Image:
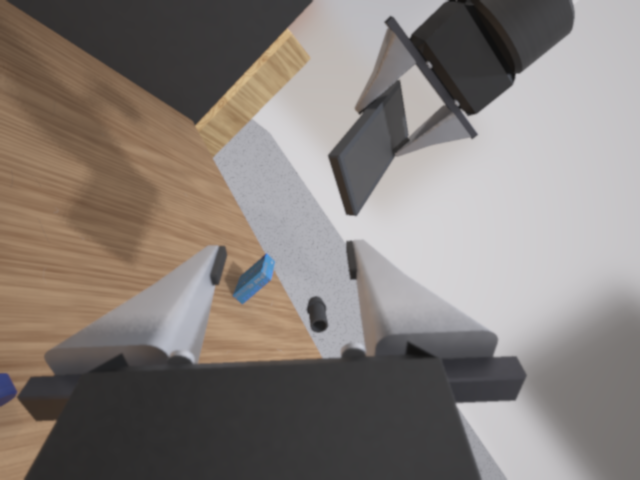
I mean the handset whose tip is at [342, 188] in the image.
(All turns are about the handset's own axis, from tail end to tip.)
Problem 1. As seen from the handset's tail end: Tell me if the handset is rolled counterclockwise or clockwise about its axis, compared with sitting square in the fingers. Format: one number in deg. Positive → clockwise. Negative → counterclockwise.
-25
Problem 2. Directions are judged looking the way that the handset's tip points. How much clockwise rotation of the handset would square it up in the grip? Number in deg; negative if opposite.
25
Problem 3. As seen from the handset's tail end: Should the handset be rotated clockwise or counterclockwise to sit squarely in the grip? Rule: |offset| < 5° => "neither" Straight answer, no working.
Clockwise
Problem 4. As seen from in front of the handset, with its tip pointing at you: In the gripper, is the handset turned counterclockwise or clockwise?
Clockwise
